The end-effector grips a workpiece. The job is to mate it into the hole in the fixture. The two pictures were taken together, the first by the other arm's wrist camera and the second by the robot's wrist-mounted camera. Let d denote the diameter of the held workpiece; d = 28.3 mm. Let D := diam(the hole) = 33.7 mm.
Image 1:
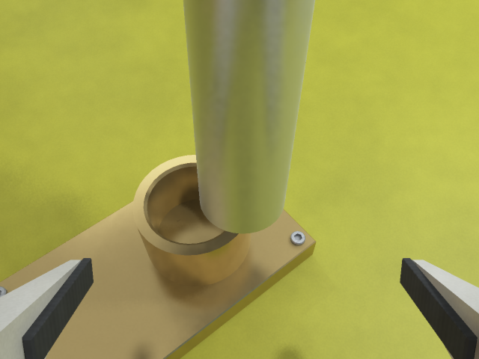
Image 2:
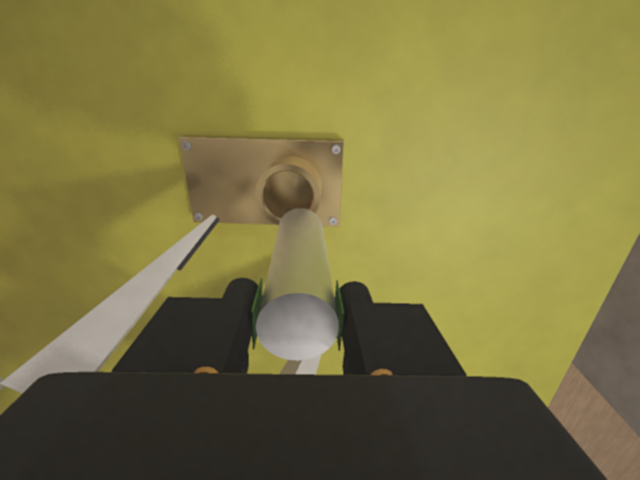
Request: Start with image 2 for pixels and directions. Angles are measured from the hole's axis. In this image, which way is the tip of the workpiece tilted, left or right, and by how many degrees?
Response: Left, 3 degrees
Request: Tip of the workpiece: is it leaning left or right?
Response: Left.
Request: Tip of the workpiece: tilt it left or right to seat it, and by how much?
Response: Right by 3°
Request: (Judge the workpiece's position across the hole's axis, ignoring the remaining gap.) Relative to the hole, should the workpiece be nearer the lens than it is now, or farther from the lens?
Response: Nearer
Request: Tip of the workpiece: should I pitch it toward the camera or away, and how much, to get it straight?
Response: Toward, 5°
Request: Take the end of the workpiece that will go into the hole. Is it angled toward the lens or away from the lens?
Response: Away from the lens
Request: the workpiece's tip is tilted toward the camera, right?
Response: no
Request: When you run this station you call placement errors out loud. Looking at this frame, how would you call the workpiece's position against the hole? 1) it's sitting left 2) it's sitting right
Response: 2
